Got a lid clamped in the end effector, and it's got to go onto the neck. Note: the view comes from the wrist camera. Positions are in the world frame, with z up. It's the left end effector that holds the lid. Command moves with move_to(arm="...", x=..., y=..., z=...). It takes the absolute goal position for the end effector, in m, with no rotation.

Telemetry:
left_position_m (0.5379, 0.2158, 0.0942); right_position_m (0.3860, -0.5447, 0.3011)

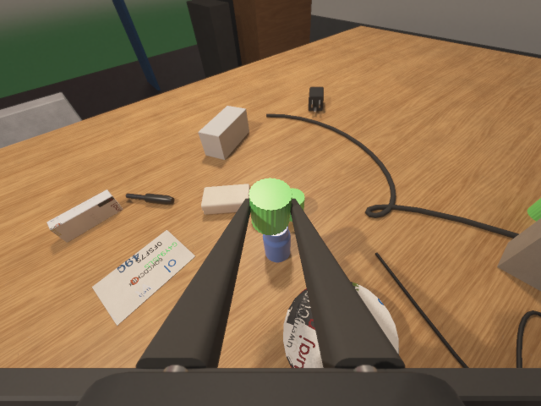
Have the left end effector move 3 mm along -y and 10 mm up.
move_to(arm="left", x=0.5379, y=0.2128, z=0.1042)
